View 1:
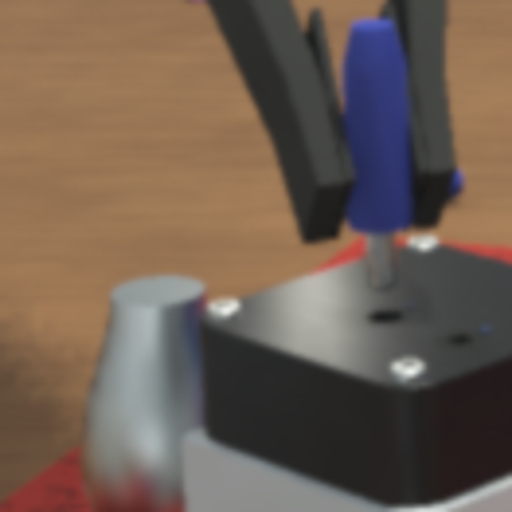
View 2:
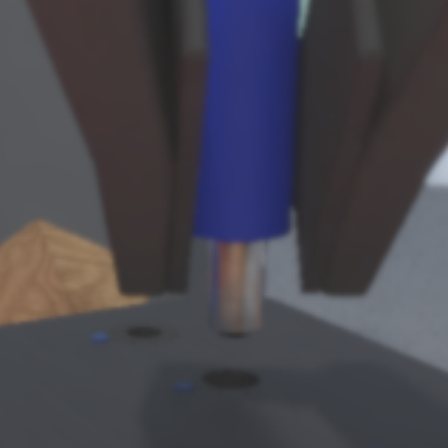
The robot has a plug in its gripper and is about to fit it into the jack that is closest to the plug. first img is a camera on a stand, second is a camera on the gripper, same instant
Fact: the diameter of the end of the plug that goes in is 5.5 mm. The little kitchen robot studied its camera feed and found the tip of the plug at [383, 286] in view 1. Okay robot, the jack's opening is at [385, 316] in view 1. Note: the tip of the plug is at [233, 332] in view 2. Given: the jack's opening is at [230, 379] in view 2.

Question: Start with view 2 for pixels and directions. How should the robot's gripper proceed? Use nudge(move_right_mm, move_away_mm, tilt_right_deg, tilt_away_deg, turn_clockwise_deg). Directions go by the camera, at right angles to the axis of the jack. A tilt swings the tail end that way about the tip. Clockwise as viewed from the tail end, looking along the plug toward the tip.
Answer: nudge(-0.2, 0.1, 0, 0, 0)
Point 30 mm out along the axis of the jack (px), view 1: [378, 147]
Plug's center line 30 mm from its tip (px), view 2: [242, 38]
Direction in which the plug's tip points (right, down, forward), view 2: [0.00, 0.95, 0.31]
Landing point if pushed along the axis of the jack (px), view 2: [232, 380]
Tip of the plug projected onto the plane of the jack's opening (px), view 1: [384, 316]
